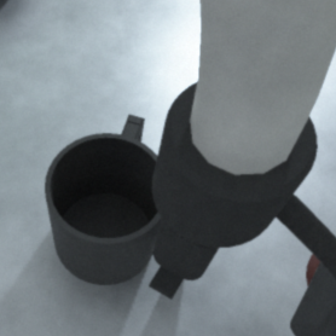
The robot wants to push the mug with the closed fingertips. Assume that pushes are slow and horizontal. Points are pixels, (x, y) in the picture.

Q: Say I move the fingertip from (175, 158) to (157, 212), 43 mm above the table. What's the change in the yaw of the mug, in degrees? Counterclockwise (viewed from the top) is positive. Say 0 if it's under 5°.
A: -28
